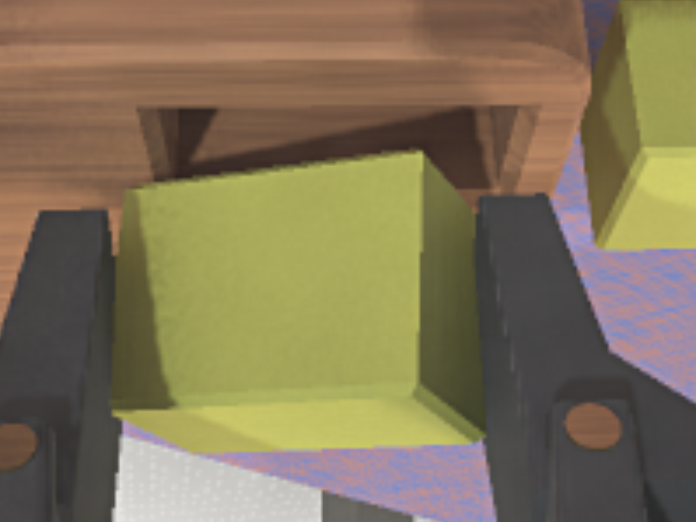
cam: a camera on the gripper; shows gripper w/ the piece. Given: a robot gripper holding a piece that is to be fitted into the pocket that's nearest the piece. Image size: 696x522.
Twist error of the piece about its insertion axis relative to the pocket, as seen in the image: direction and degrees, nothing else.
counterclockwise 24°

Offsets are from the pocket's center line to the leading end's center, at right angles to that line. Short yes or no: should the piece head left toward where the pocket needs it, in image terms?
No

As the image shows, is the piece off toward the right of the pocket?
No

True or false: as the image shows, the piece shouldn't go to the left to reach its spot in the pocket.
True

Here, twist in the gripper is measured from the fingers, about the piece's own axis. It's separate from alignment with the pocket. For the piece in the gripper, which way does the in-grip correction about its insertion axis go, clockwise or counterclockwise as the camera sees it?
clockwise

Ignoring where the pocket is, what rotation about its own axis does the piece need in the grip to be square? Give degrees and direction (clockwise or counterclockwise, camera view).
24° clockwise

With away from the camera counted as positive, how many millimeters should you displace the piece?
-3.7 mm

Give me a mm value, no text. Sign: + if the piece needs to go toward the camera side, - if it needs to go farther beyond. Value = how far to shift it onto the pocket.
3.7

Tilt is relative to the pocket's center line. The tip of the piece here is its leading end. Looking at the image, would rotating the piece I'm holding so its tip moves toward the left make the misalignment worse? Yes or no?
No
